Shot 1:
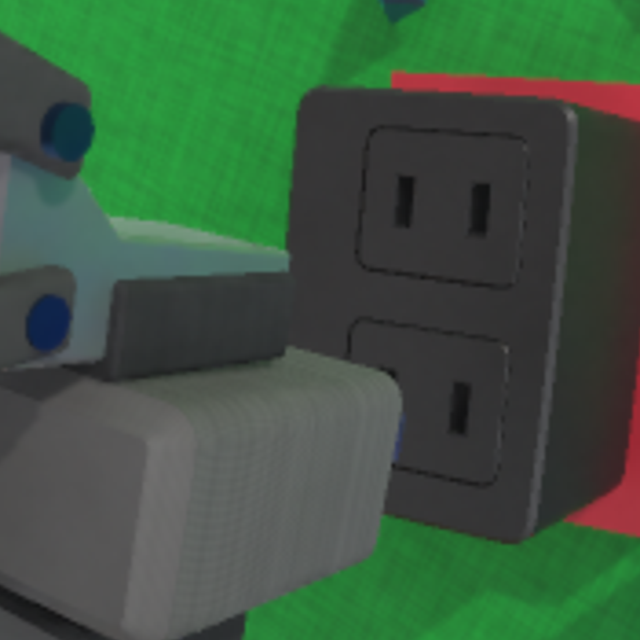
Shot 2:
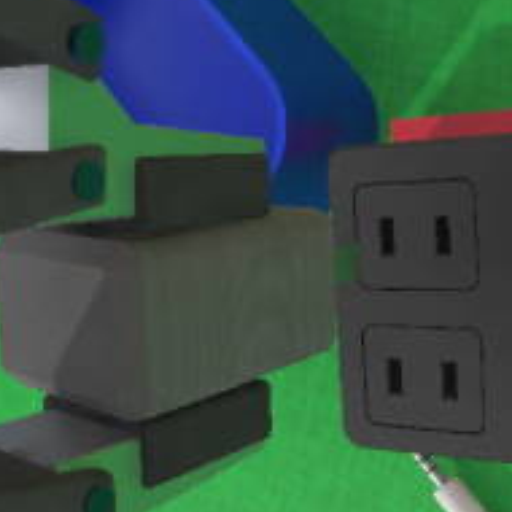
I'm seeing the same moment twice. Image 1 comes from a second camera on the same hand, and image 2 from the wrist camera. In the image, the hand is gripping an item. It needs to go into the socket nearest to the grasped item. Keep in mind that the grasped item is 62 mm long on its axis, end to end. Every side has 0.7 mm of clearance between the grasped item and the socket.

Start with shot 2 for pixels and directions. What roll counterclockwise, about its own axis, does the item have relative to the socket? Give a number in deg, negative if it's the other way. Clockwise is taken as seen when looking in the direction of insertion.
-4
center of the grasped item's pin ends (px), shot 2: (329, 255)
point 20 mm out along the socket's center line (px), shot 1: (353, 418)
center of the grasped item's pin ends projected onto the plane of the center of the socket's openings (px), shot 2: (397, 240)

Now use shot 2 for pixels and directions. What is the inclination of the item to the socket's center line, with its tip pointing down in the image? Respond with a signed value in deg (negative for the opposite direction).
-1

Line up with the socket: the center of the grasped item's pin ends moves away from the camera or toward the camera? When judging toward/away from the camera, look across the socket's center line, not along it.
toward
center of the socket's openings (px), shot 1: (421, 401)
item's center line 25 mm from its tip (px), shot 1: (253, 446)
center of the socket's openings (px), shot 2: (414, 236)

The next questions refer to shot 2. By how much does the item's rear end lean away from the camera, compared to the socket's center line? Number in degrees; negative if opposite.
+3
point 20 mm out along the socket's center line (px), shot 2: (363, 247)
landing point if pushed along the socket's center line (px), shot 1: (444, 400)
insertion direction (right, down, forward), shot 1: [0.55, 0.02, 0.83]
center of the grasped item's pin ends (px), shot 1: (356, 423)
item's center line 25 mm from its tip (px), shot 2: (238, 278)
